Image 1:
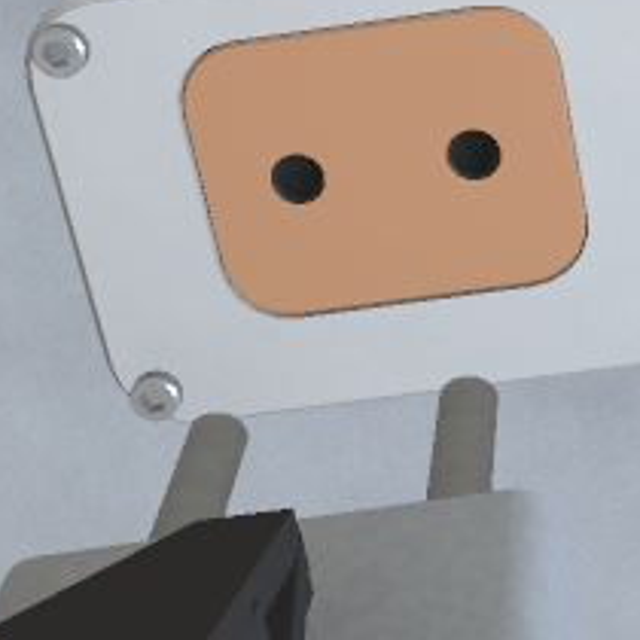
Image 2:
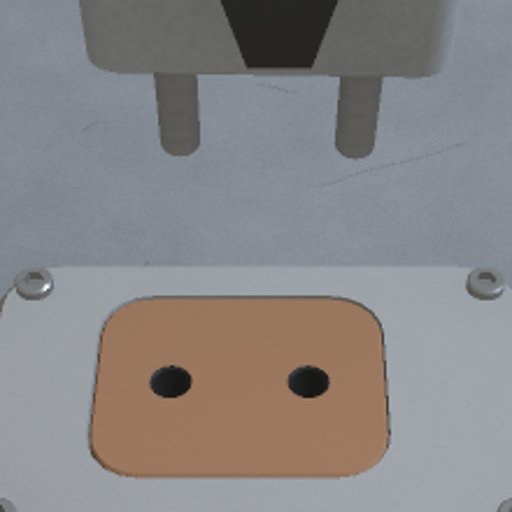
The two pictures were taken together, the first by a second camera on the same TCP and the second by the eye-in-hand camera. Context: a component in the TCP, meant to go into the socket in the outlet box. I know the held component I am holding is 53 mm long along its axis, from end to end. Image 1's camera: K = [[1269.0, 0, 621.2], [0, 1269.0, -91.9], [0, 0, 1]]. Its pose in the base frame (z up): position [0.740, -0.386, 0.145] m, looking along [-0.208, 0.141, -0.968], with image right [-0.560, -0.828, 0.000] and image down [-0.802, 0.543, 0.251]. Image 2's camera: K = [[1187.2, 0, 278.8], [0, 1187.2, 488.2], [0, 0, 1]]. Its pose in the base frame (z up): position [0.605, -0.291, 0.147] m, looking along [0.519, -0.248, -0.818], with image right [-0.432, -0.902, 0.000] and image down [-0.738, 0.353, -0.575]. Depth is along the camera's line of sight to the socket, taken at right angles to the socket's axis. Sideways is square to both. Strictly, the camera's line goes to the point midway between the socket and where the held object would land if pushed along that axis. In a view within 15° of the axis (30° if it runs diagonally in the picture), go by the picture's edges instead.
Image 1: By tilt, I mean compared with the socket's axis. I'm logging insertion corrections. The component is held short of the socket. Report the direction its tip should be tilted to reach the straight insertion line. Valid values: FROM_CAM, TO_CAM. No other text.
FROM_CAM
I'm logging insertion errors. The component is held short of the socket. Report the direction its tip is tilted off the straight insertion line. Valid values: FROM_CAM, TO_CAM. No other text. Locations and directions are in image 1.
TO_CAM
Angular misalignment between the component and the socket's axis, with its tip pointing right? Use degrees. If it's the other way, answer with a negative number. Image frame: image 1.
-4.4
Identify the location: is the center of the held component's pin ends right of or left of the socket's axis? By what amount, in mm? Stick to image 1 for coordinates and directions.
right, 4.0 mm
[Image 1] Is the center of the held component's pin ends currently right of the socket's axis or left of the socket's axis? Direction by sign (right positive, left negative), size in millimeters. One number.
4.0
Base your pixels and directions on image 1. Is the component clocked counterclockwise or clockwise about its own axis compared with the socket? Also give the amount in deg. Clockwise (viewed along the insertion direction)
0.0°
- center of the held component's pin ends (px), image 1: (344,412)
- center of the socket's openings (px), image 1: (385,167)
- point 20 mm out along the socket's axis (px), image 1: (346,265)
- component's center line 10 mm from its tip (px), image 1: (320,520)
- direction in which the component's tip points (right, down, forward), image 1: [-0.04, -0.37, 0.93]
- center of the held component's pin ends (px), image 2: (267,146)
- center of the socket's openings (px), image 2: (239,381)
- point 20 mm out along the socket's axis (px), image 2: (235,277)
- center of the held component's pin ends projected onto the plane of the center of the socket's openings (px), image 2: (269,386)
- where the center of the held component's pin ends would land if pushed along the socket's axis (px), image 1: (425,168)
